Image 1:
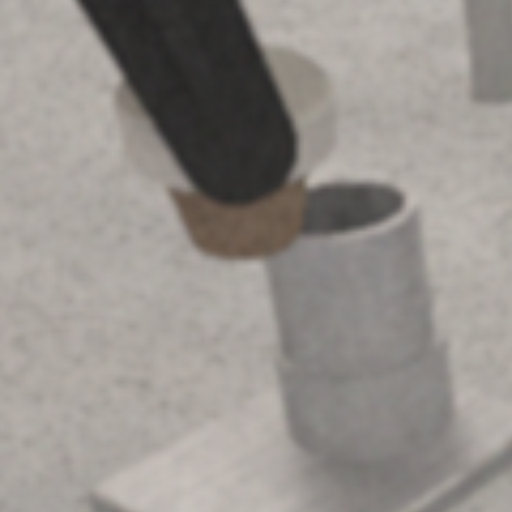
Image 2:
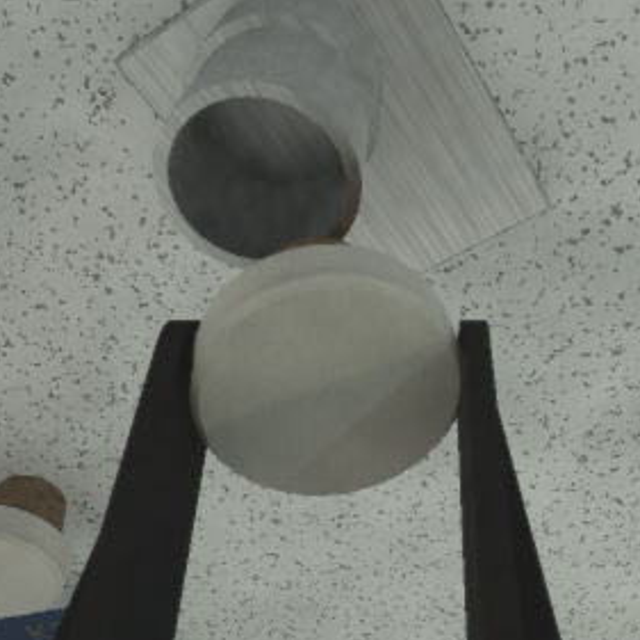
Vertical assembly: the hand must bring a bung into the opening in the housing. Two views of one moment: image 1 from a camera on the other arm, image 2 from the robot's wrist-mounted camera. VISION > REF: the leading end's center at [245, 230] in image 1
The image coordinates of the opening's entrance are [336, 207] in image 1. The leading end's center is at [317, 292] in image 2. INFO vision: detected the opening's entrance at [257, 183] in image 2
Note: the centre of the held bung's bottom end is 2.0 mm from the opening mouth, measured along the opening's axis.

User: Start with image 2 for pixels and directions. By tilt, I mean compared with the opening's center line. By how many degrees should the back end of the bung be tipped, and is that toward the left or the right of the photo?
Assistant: 9°, toward the left.
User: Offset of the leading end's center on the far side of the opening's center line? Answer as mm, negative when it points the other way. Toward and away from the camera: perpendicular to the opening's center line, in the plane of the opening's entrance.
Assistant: 15
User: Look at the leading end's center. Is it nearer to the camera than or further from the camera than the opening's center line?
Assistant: Further
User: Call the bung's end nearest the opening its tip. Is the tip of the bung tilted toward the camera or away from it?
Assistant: away
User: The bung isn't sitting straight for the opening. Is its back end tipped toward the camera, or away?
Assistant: Toward
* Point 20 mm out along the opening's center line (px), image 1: [318, 99]
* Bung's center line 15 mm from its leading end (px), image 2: [325, 347]
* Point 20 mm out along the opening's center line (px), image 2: [232, 254]
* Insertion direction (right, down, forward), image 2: [0.00, -0.57, 0.82]
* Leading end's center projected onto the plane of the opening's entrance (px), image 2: [318, 285]
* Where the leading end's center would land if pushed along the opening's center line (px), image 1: [247, 241]
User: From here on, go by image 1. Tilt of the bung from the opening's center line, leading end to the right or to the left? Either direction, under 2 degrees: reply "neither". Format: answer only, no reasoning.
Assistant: Left
